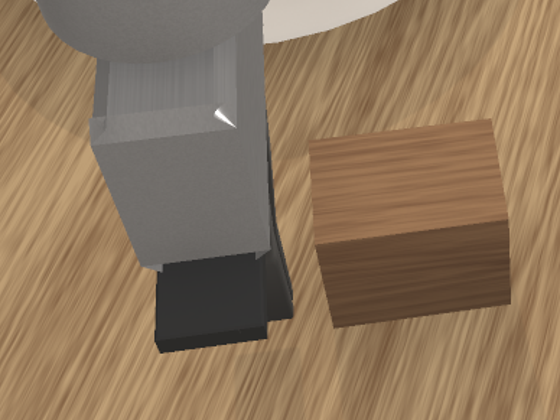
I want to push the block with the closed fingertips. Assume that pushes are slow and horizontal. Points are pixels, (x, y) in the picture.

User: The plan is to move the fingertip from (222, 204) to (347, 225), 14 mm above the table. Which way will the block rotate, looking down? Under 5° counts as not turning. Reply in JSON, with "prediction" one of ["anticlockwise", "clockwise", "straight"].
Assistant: {"prediction": "straight"}
